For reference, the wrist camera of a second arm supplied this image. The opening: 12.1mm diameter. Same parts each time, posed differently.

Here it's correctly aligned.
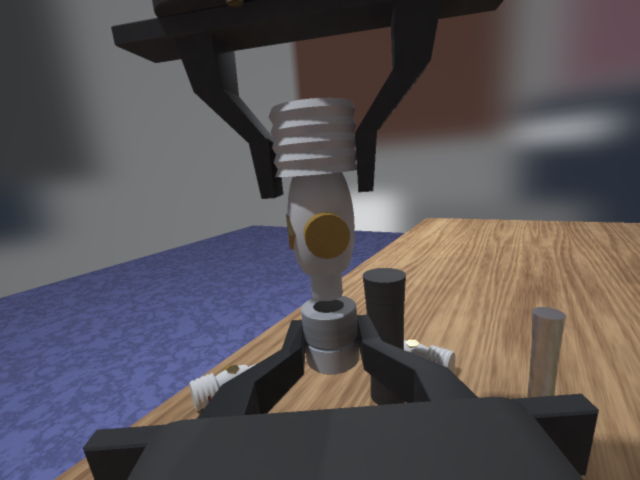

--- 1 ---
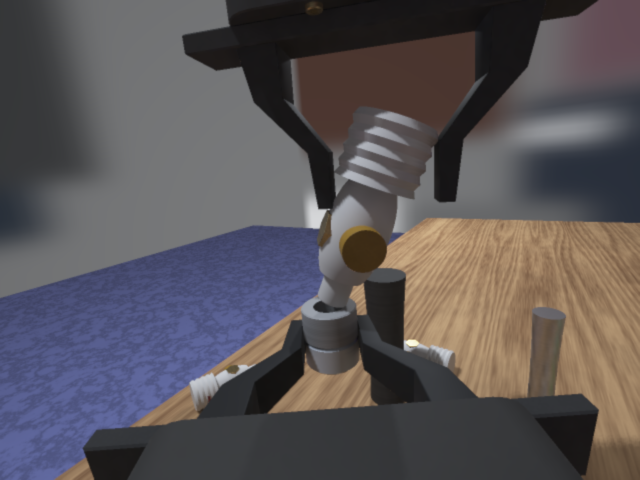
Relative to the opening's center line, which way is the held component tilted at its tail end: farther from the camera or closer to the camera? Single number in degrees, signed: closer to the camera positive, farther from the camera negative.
+3.1
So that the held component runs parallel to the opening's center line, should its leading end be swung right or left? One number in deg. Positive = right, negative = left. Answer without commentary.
+22.6
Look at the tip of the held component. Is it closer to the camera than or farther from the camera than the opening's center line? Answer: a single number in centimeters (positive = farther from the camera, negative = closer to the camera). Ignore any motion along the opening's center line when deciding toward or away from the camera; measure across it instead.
-0.02
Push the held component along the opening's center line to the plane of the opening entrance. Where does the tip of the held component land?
(332, 305)
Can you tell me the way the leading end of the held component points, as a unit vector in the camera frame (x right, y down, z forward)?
[-0.31, 0.91, 0.27]
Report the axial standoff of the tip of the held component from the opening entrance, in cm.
0.25

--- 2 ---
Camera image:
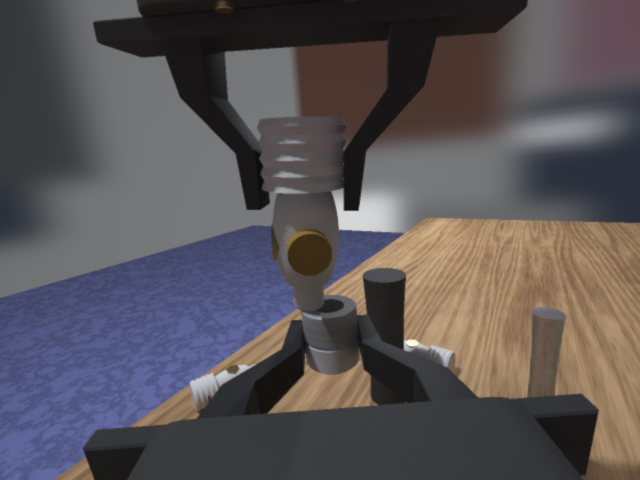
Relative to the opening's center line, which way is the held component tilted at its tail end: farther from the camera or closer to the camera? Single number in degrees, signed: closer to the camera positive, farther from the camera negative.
+4.6
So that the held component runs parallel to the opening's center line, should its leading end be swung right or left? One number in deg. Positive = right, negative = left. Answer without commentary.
+3.2
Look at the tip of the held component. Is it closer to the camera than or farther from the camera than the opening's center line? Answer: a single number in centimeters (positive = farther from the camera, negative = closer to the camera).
+0.19
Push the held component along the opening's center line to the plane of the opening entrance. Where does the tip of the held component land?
(309, 305)
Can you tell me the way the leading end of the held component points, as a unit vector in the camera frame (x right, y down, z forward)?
[0.03, 0.95, 0.31]
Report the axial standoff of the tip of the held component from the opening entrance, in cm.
0.07

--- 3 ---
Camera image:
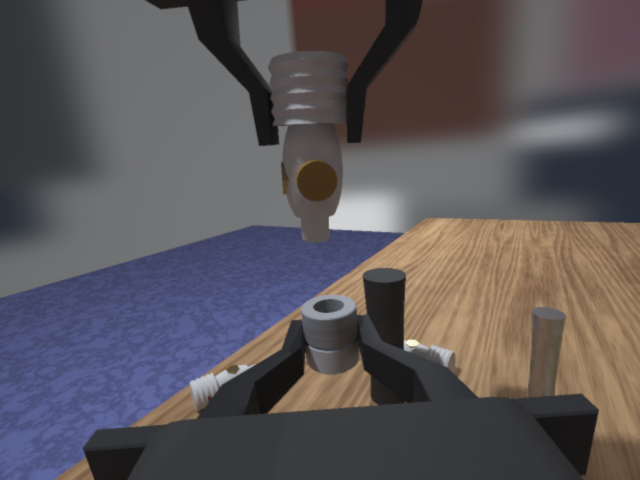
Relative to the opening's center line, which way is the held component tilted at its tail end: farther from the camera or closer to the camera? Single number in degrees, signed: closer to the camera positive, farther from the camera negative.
+5.2
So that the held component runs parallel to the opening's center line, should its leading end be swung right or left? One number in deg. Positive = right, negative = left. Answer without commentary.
+2.6
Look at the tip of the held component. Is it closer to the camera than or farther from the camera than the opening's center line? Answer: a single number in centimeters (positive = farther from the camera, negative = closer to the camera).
+1.91
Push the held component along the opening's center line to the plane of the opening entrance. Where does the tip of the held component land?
(320, 287)
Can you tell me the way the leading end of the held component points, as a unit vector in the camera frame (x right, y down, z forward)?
[0.04, 0.95, 0.32]
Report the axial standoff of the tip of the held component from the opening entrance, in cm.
2.26

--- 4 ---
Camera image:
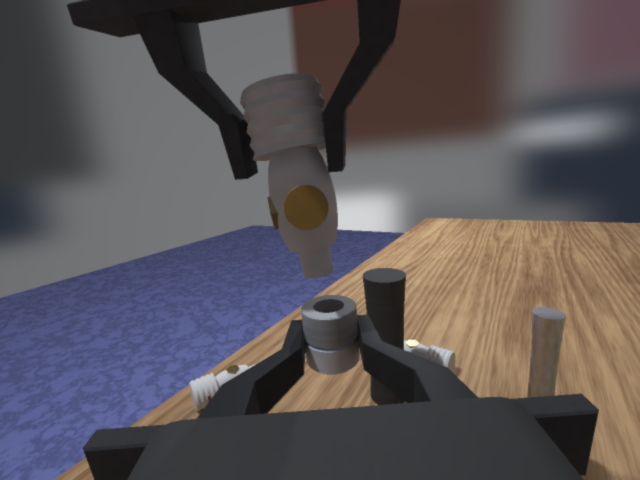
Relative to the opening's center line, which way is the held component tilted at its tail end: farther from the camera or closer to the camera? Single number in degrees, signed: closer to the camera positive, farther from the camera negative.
-4.2
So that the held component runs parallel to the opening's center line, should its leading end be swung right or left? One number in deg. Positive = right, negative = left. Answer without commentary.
-6.5
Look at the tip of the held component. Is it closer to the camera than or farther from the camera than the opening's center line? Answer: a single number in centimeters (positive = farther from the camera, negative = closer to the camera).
+0.18
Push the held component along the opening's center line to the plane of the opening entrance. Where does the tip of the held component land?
(321, 304)
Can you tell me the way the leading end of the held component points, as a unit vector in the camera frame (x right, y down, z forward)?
[0.20, 0.97, 0.16]
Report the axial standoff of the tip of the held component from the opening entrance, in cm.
1.27

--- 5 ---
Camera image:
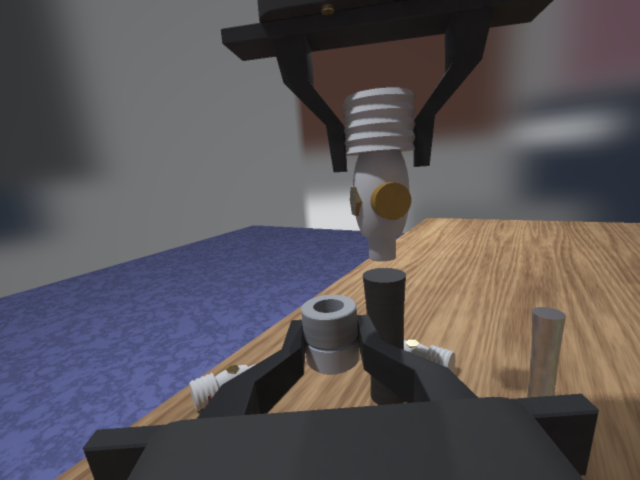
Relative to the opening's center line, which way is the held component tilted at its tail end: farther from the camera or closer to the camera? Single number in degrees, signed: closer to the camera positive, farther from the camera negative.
-2.4
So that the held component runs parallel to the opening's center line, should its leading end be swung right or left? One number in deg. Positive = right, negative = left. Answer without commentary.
+0.8
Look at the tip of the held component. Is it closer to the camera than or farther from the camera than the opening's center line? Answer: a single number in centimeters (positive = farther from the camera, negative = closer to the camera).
+2.53
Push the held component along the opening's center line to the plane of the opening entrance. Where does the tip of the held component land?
(383, 279)
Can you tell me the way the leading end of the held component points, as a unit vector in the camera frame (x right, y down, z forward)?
[0.07, 0.98, 0.20]
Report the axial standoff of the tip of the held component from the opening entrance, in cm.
1.00

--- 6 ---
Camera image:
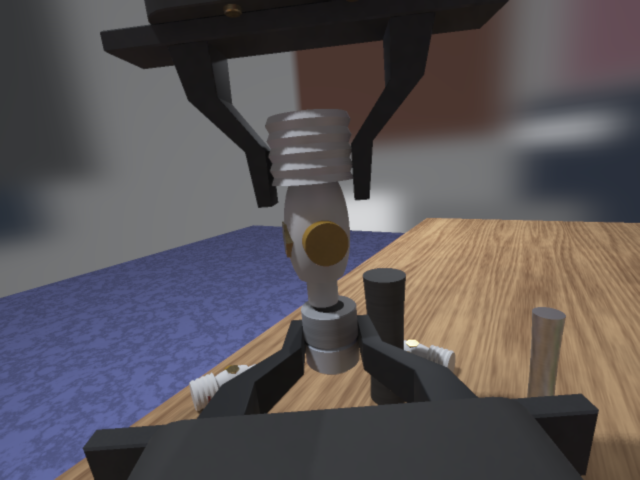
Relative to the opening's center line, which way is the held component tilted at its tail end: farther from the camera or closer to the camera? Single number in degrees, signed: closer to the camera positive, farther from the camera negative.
0.0
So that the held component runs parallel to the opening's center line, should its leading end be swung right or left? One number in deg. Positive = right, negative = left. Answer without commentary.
0.0
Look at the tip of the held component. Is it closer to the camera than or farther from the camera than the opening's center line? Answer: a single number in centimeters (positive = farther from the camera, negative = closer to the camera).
+0.09
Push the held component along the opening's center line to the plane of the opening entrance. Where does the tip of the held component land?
(324, 305)
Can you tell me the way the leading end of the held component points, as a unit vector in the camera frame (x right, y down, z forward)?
[0.08, 0.97, 0.24]
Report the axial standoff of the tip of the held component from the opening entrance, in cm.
0.17
